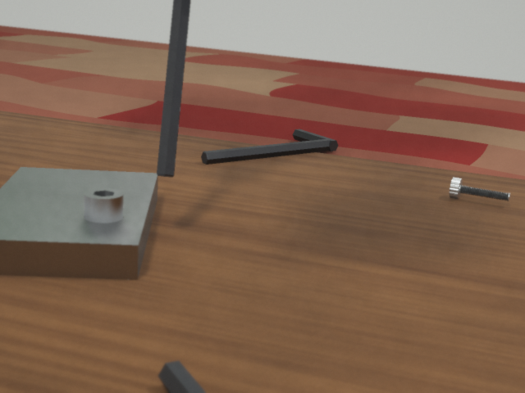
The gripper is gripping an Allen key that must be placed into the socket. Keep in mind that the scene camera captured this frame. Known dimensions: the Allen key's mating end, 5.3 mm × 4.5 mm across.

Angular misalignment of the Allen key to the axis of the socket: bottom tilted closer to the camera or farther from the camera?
closer
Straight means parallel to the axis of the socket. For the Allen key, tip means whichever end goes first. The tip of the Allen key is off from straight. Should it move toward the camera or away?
away
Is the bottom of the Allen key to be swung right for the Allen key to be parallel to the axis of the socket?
yes
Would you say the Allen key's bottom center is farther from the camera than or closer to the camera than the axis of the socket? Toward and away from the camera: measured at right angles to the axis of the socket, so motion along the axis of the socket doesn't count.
farther
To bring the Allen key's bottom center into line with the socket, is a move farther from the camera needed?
no
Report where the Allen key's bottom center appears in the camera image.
[165, 176]
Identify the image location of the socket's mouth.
[103, 193]
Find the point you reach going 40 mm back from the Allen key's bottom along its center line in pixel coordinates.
[179, 29]
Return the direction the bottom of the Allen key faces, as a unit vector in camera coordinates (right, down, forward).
[-0.09, 0.99, -0.07]
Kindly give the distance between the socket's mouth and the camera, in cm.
20.6 cm
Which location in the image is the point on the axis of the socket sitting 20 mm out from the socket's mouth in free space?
[104, 116]
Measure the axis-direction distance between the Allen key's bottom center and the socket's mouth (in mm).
2.7 mm
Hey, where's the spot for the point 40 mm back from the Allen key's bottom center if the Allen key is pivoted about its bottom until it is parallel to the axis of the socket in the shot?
[169, 23]
